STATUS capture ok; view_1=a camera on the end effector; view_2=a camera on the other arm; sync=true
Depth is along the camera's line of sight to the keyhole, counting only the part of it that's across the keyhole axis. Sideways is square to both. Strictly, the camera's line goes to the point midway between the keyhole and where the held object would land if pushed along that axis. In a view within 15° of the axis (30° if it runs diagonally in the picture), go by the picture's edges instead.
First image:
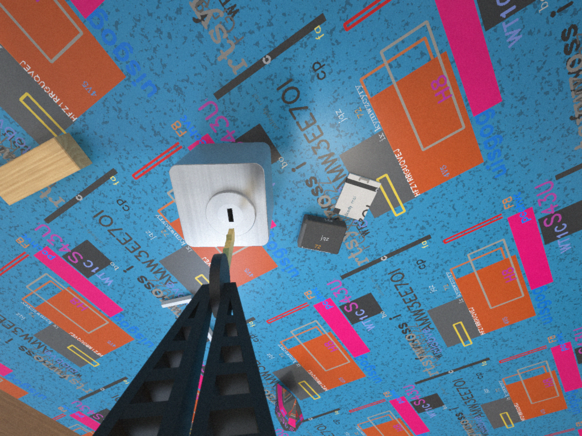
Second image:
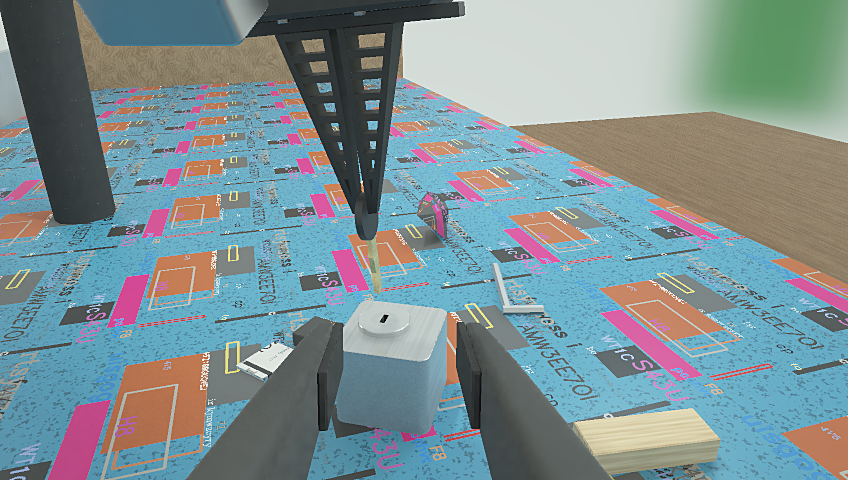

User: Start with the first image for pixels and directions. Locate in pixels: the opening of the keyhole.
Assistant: (230, 215)
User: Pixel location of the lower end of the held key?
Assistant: (231, 230)
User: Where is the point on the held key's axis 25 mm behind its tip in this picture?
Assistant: (226, 257)
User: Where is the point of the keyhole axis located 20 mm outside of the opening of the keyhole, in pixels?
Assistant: (222, 233)
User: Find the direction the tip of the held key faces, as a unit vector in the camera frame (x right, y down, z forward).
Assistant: [-0.08, -0.46, 0.89]
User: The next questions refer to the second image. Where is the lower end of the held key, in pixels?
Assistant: (377, 292)
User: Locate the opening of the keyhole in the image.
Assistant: (384, 318)
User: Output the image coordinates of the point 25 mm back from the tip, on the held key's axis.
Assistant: (371, 250)
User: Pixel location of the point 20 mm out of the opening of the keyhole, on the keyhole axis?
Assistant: (382, 286)
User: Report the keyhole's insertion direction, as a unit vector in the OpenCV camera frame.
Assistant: [0.01, 0.92, 0.39]
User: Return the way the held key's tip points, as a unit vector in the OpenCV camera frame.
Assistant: [0.10, 0.92, 0.38]
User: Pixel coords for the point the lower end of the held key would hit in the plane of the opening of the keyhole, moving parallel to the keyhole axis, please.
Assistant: (378, 316)
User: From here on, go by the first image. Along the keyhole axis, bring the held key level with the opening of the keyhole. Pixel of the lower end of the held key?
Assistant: (236, 217)
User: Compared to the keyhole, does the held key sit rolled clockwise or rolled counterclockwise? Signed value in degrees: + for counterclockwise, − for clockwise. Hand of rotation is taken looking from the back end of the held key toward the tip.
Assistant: 0
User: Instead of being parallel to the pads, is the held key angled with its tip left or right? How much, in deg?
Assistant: 0°
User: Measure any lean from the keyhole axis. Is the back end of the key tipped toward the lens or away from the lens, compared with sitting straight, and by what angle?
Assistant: Toward the lens, 3°
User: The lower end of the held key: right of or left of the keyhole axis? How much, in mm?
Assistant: 4 mm right
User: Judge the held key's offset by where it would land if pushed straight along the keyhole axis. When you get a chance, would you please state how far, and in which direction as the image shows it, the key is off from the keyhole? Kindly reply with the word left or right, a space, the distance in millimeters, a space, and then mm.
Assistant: right 4 mm
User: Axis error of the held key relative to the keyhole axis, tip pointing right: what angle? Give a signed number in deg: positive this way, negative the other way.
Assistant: -5
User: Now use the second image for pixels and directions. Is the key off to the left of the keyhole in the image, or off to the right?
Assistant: It's off to the left.
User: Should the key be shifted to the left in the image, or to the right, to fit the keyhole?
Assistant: It should be shifted to the right.
